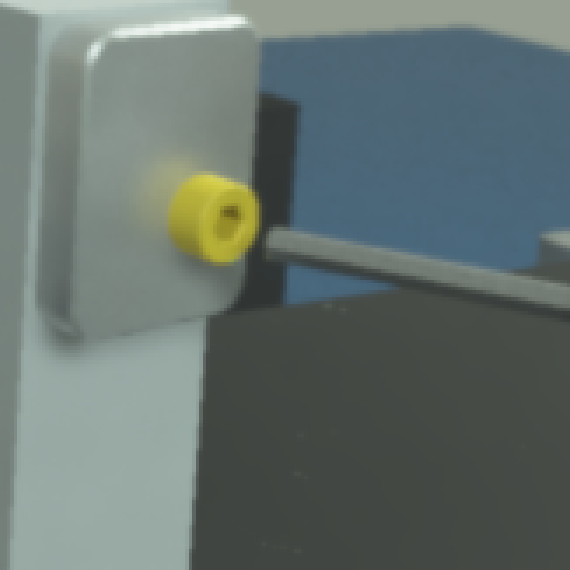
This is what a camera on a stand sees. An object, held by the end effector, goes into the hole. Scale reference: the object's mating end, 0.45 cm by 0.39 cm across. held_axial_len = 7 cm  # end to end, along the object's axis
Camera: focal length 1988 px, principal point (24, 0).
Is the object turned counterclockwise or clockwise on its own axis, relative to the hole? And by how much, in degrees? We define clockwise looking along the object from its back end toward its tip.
Can't tell exactly from this view: somewhere between 35° clockwise and 1° counterclockwise. I'd look again from closer, or from another side.
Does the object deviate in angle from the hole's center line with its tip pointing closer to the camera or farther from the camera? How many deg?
19° closer
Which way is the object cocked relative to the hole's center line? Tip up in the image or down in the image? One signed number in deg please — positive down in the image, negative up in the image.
8
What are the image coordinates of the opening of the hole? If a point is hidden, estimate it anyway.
(230, 225)
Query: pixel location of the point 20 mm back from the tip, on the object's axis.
(415, 273)
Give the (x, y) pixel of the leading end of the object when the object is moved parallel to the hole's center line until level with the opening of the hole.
(231, 229)
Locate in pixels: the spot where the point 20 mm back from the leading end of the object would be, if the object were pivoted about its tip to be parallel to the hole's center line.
(386, 284)
